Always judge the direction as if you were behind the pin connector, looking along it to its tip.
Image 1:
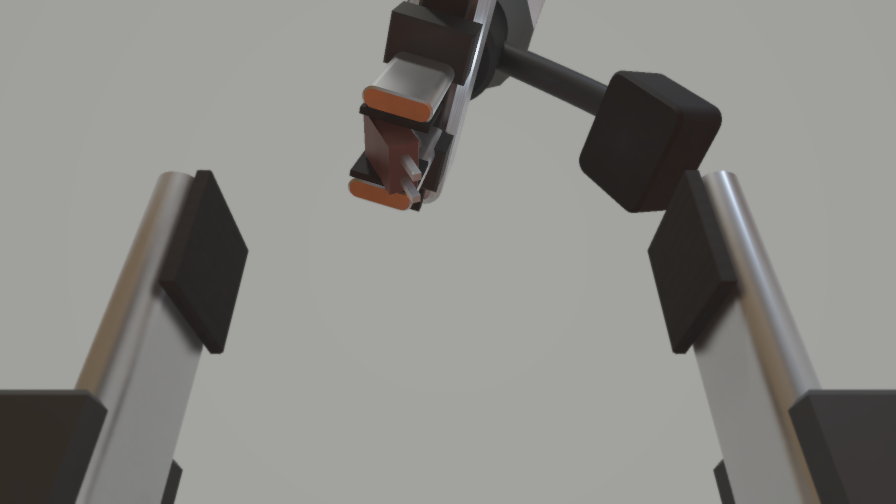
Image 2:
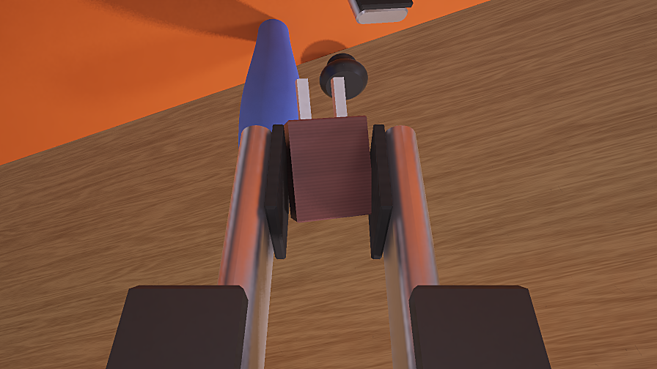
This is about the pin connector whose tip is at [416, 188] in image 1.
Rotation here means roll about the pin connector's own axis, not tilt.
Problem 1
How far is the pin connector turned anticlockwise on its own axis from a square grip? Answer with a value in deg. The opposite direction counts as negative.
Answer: -13
